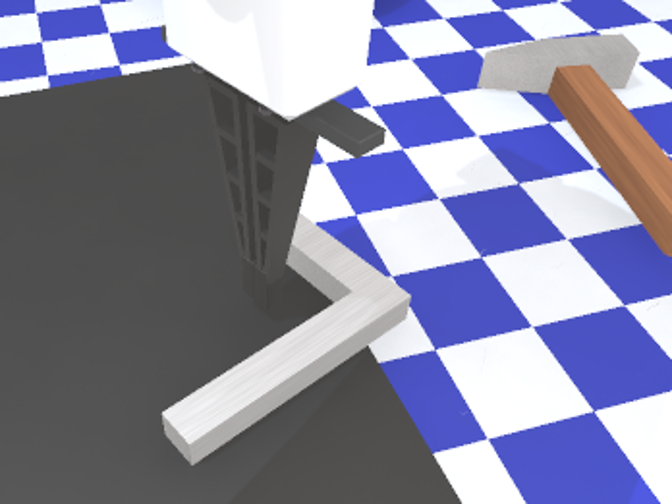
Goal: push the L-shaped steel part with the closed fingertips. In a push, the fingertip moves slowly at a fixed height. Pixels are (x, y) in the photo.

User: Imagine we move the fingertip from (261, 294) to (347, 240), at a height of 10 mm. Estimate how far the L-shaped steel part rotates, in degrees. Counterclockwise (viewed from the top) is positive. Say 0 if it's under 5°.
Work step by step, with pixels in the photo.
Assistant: In the photo, it goes mostly right.
The center of mass is at (300, 314). Projected to the push's height, it's at (301, 310).
The push's line passes above the center of mass.
Pushing right, above the center of mass, turns it clockwise.
Answer: -8
